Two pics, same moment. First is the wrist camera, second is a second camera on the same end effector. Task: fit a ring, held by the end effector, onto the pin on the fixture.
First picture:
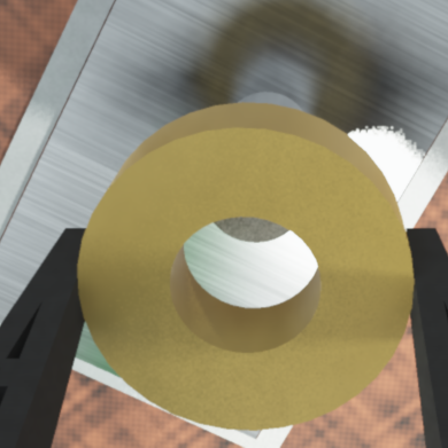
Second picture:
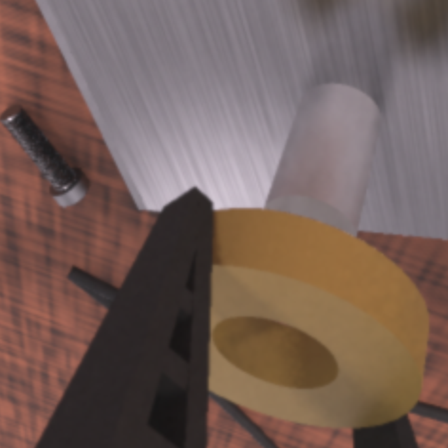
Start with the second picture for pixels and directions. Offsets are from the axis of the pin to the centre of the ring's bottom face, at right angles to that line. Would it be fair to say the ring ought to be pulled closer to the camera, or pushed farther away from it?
pushed
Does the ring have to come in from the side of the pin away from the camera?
No
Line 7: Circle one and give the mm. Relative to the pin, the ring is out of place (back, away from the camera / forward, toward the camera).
Forward, toward the camera, 1.2 mm
